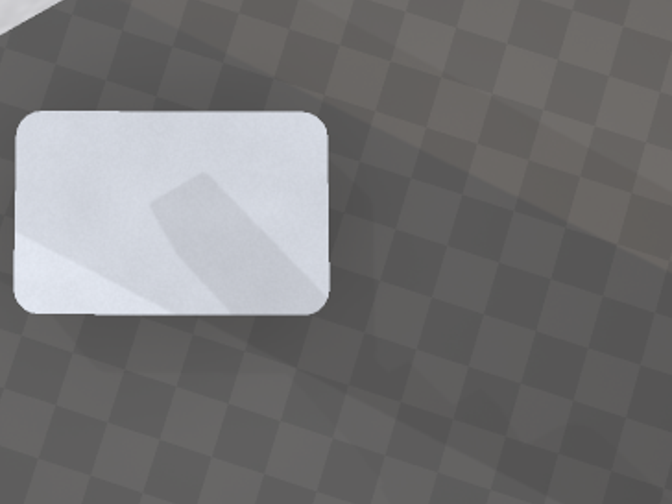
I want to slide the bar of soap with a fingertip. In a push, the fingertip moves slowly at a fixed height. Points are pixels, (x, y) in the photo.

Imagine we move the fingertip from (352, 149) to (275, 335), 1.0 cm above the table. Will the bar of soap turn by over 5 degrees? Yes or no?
Yes
